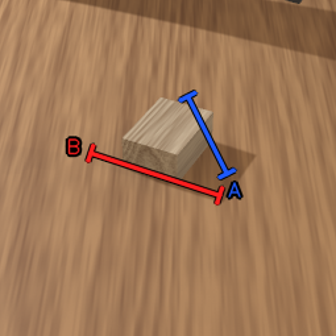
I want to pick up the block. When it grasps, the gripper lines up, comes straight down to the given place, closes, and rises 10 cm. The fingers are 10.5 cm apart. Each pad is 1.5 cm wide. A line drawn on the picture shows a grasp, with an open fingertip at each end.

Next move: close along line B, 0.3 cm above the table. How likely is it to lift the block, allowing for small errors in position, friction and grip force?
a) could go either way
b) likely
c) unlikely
b
